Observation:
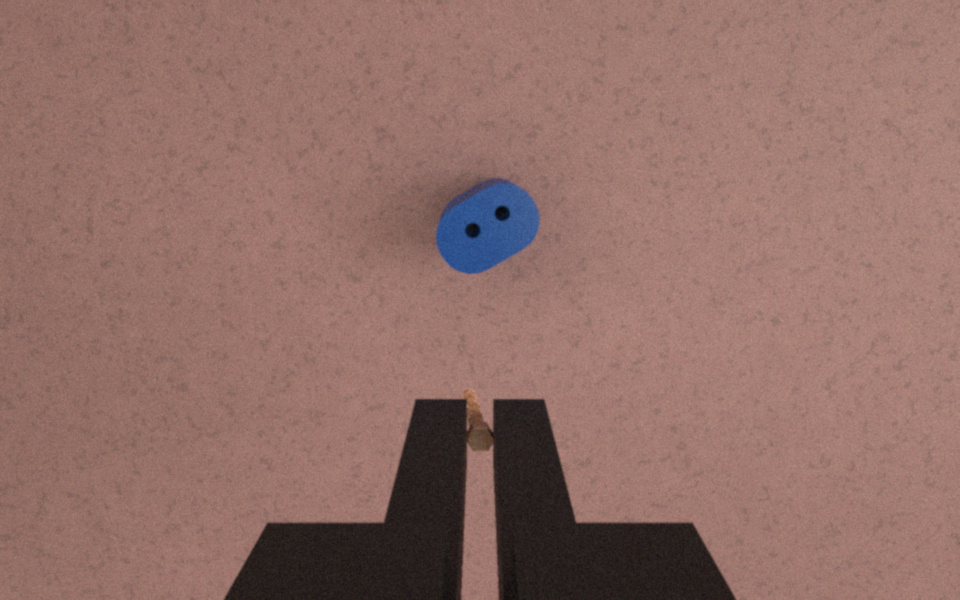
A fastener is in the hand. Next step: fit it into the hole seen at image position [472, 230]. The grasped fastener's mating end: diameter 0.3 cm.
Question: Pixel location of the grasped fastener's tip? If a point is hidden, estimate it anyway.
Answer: (468, 395)
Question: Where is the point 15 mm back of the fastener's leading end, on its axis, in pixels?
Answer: (475, 419)
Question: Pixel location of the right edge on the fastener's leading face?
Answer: (475, 395)
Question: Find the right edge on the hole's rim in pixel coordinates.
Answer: (480, 230)
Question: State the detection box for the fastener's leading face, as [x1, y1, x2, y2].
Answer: [462, 388, 475, 401]
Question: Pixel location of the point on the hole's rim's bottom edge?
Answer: (472, 238)
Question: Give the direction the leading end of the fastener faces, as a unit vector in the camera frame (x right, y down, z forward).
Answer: [-0.10, -0.19, 0.98]
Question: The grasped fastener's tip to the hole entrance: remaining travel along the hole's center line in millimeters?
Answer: Hard to tell when looking along the axis: roughly 13 to 31 mm. A look from the side would settle it.
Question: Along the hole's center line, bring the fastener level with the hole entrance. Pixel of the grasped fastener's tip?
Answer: (468, 367)
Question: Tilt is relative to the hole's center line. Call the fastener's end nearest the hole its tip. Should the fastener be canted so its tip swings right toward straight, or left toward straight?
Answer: Right
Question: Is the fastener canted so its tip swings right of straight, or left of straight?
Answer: Left
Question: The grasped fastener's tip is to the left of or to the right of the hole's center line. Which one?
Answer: left
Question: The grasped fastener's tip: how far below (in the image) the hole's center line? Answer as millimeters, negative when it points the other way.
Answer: 33.7
